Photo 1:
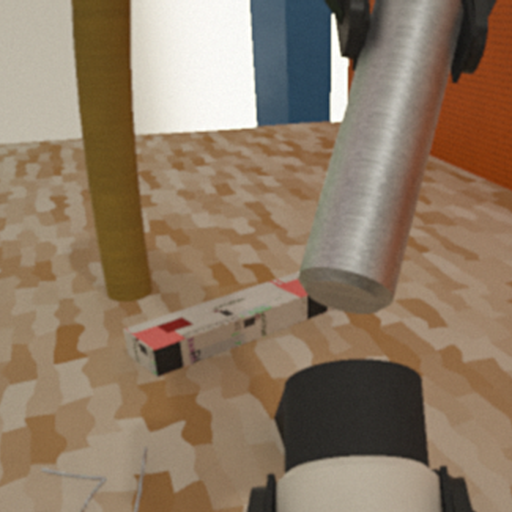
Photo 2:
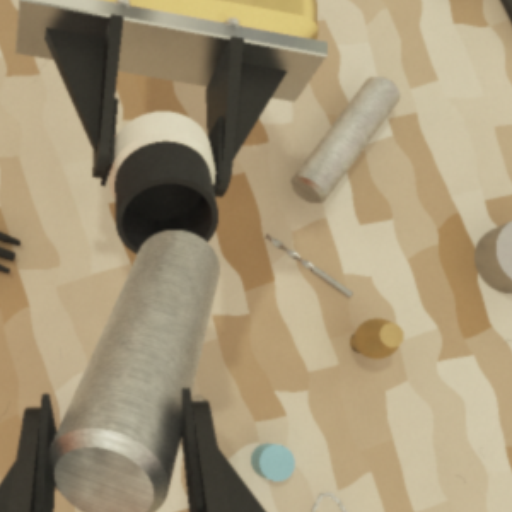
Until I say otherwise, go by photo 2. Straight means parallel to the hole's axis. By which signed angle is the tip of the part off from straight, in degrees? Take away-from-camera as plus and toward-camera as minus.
+13°
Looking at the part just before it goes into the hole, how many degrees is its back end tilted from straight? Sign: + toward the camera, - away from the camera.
+13°
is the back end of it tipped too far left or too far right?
left
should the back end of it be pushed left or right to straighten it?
right
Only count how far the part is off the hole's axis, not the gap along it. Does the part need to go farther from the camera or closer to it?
Farther from the camera, by 1.1 mm.
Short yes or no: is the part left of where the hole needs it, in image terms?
No
